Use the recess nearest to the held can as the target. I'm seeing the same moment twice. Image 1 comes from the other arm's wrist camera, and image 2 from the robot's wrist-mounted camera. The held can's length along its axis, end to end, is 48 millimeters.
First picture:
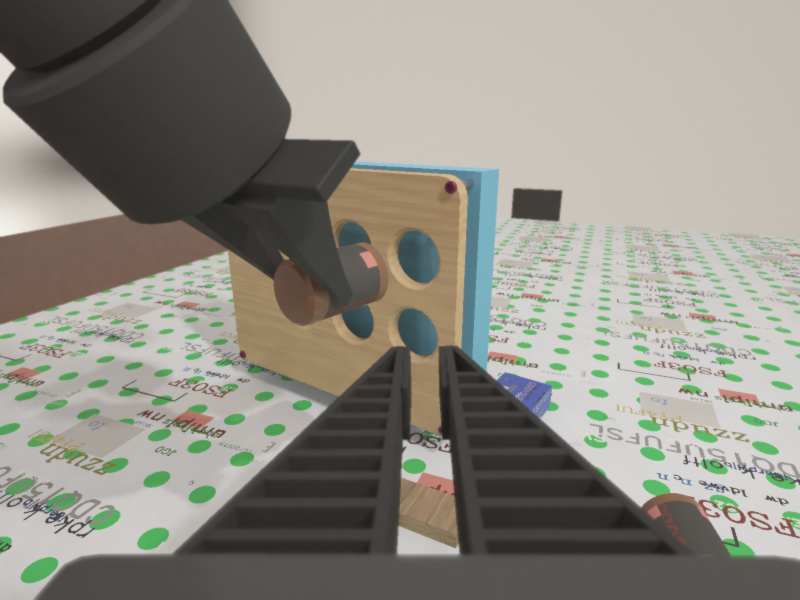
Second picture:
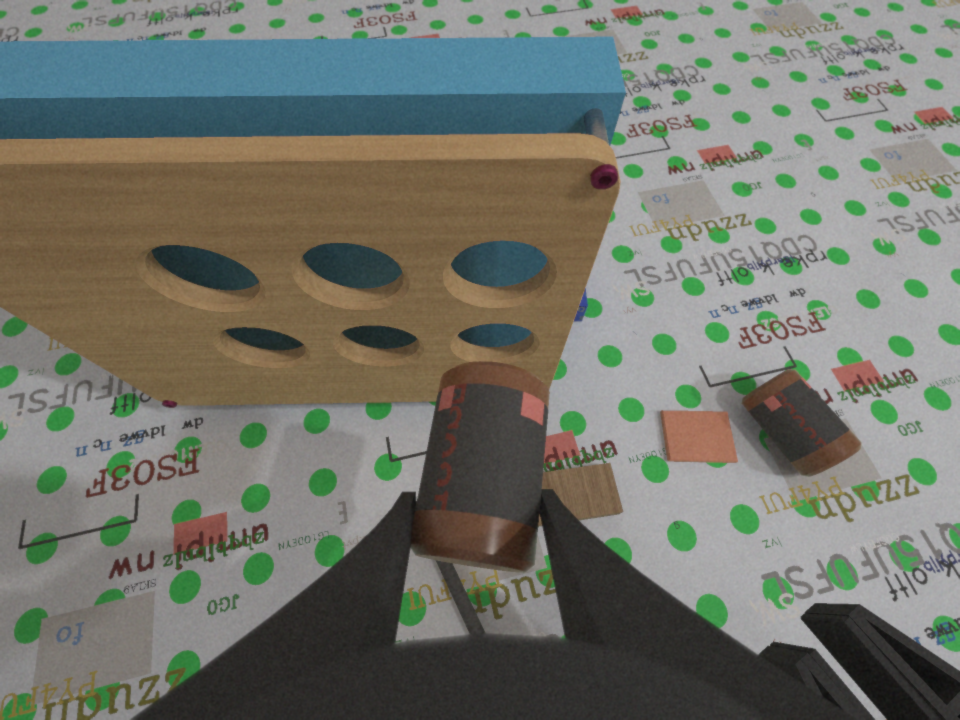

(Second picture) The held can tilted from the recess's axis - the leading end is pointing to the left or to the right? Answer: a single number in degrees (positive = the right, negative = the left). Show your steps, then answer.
Leading end at x=495, y=382
30 mm back along its center line: x=480, y=487
If it were straight, that would be at x=499, y=488
The difference has a component of 18.7 px to the left
At about 3.85 px/mm, that's 18.7 / 3.85 = 4.9 mm
Its tail end leans asin(4.9 / 30) = 9° that way, so its leading end points to the right
Answer: 9
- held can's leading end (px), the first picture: x=369, y=272
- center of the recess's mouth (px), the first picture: x=413, y=259
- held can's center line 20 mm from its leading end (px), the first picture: x=339, y=280
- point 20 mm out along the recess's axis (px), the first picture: x=392, y=266
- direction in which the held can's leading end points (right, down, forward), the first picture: [0.69, -0.24, 0.68]
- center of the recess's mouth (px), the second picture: x=499, y=277
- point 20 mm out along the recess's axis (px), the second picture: x=502, y=332
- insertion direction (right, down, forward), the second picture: [-0.02, -0.90, 0.43]
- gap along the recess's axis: 36.6 mm
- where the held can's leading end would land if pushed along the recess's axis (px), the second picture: x=491, y=276
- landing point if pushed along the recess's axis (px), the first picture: x=409, y=257
